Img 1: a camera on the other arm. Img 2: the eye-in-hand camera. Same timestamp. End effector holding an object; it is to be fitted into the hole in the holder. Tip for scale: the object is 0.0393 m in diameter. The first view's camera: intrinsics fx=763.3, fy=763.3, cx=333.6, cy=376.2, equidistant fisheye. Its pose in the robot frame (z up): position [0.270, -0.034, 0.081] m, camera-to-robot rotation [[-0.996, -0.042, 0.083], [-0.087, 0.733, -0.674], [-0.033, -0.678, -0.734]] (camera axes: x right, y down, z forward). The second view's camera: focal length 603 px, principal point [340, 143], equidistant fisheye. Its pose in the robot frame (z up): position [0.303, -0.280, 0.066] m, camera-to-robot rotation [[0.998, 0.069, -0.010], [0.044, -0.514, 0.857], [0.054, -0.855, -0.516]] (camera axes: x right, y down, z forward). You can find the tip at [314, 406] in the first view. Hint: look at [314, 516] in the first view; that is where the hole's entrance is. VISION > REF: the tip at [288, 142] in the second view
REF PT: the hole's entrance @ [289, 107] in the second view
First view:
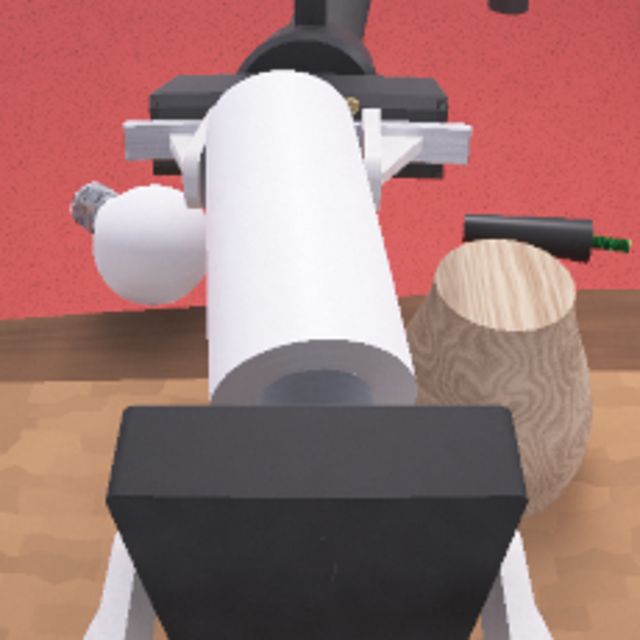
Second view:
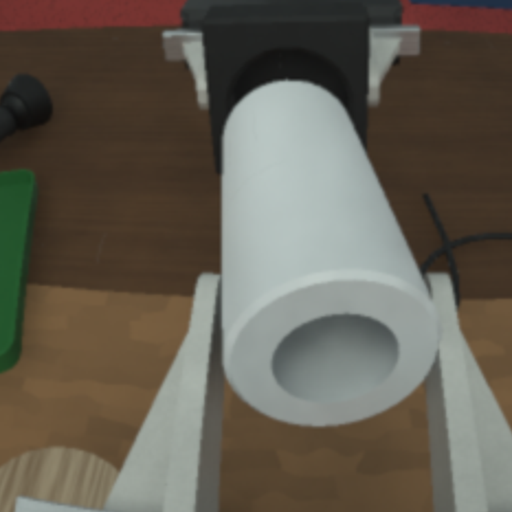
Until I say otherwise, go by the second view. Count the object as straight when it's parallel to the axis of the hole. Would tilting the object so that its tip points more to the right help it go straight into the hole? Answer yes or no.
yes
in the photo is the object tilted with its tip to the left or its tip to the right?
left
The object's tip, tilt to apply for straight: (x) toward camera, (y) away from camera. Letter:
x
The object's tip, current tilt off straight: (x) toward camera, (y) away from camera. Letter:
y
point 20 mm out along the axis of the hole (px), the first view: [314, 422]
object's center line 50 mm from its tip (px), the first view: [291, 228]
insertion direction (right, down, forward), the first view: [0.01, 0.75, -0.66]
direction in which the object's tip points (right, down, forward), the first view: [0.12, 0.79, -0.60]
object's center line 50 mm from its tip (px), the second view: [308, 235]
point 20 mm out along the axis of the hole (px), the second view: [288, 136]
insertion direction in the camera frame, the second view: [-0.05, -0.49, 0.87]
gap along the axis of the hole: 23.8 mm
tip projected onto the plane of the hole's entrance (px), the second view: [290, 107]
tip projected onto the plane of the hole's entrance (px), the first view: [313, 516]
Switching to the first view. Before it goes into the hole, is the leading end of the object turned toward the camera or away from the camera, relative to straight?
away
